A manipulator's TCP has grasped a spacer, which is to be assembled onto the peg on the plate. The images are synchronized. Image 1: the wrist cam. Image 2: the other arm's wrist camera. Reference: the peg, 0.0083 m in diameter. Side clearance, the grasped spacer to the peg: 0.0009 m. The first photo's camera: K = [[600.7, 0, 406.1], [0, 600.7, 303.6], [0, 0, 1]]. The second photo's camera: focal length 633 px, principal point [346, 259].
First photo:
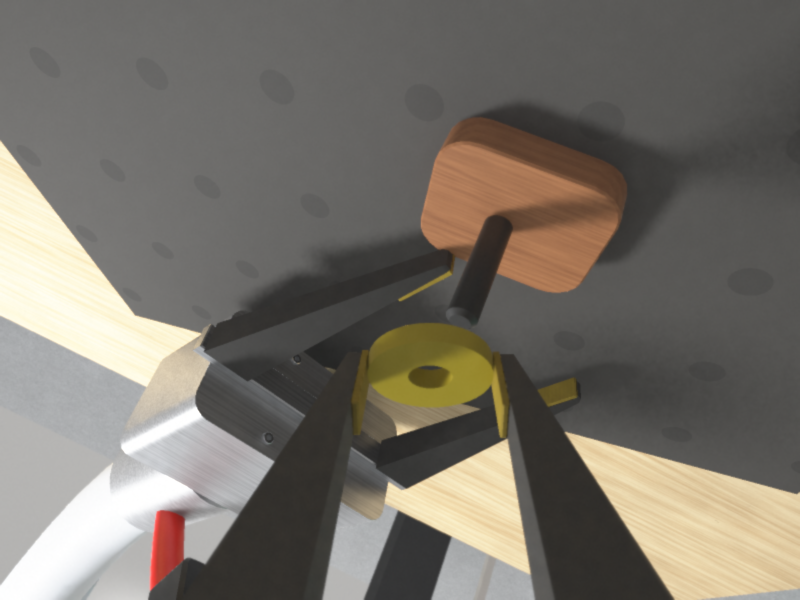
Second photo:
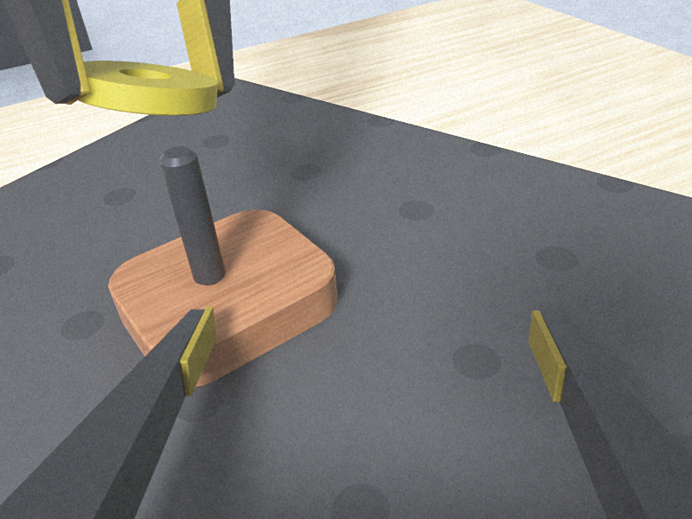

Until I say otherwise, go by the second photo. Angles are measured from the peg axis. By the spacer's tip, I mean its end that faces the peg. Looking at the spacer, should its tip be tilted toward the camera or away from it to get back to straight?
away

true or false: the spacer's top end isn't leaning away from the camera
false

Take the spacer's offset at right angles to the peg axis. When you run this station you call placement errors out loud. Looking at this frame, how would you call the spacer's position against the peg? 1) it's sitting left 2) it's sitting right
1

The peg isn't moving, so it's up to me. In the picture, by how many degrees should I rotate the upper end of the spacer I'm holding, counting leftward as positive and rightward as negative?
16°
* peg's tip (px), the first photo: [459, 322]
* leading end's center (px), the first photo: [430, 358]
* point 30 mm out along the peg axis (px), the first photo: [418, 427]
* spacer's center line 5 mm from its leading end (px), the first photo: [430, 376]
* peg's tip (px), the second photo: [176, 152]
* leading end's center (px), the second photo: [145, 99]
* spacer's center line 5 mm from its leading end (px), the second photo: [145, 74]
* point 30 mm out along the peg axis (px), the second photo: [139, 12]
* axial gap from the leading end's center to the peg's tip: 13.2 mm
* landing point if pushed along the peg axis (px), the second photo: [161, 155]
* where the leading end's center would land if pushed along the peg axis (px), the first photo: [448, 315]
